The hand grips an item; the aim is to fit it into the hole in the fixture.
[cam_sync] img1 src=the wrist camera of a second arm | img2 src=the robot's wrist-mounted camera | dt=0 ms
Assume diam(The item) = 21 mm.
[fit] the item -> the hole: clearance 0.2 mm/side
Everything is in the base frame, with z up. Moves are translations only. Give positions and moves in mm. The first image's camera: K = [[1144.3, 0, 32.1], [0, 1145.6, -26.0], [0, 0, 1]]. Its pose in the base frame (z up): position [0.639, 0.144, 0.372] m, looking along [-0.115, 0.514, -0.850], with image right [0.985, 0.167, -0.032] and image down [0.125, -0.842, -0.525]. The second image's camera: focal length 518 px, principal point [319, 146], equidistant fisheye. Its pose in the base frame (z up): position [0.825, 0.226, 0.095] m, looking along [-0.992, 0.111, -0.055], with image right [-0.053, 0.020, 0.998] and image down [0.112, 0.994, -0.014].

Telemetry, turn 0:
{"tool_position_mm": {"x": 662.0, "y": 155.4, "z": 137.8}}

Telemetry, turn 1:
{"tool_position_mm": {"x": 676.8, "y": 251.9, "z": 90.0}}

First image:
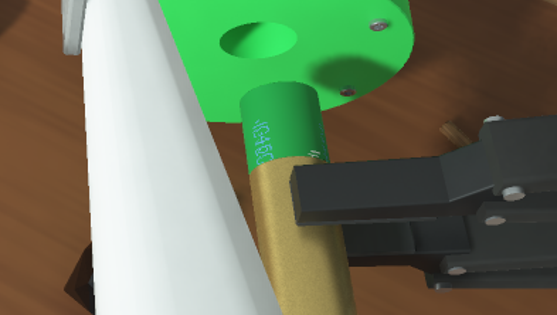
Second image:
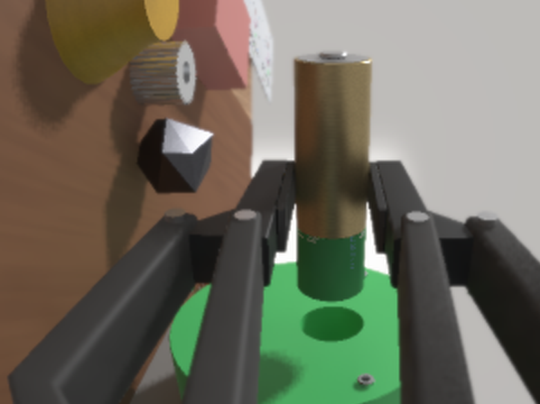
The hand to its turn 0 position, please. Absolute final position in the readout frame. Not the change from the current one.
{"x": 662.0, "y": 155.4, "z": 137.8}
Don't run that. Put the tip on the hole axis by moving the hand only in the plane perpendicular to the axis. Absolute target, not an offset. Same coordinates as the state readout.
{"x": 672.9, "y": 251.3, "z": 90.0}
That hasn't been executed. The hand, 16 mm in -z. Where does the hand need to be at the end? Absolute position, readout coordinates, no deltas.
{"x": 676.8, "y": 251.9, "z": 74.0}
